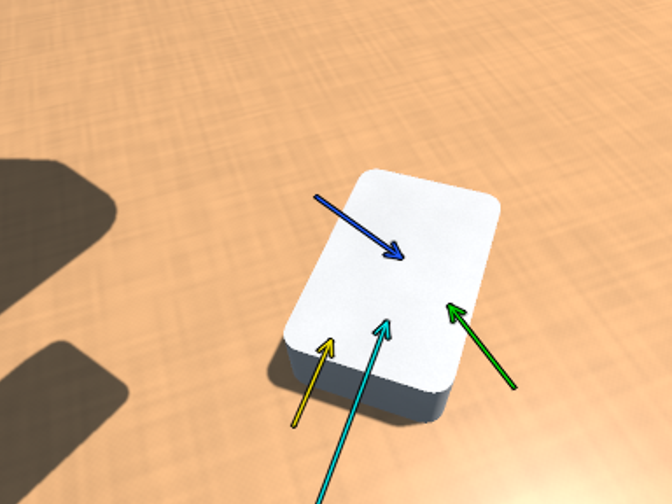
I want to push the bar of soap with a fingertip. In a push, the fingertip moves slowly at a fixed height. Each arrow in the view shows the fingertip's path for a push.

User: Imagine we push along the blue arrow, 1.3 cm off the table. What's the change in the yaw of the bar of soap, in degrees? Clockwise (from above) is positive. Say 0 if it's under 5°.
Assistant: 23
